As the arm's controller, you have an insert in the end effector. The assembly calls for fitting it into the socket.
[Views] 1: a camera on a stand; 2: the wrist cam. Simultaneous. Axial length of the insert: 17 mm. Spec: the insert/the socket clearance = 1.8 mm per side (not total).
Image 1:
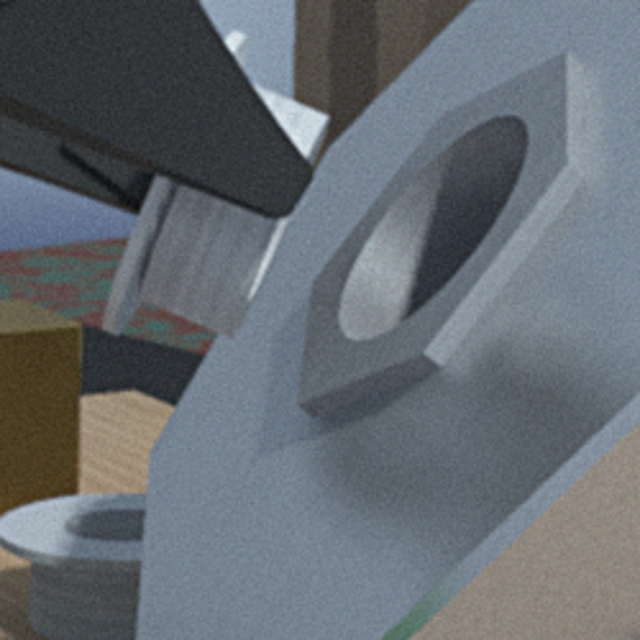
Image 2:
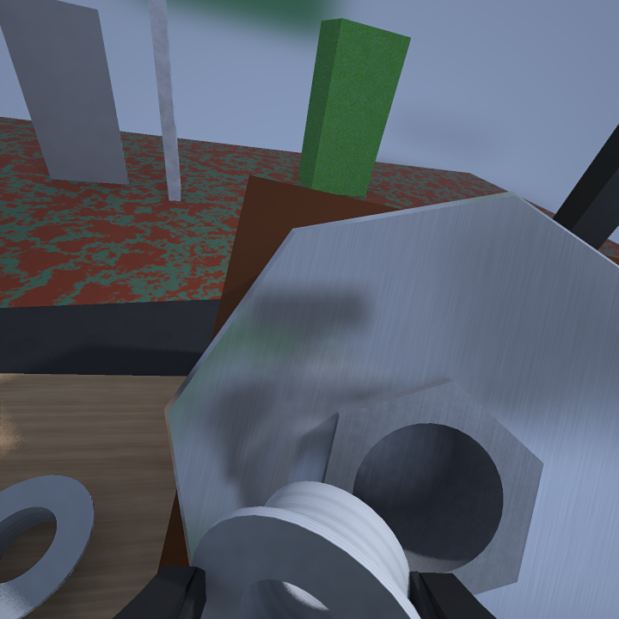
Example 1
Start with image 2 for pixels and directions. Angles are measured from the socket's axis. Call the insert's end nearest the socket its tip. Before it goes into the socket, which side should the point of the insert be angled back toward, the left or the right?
It should be angled back toward the left.
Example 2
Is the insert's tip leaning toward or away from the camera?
It's leaning toward the camera.
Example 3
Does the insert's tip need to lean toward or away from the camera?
It needs to lean away from the camera.
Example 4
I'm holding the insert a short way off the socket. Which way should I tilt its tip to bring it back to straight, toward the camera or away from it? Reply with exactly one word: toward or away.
away
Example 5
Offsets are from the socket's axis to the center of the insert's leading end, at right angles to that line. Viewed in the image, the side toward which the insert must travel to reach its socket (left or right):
Right
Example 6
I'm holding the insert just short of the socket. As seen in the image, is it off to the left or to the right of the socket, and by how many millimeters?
To the left, 26.8 mm
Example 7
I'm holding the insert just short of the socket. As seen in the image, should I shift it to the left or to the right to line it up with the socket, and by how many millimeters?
To the right, 26.8 mm
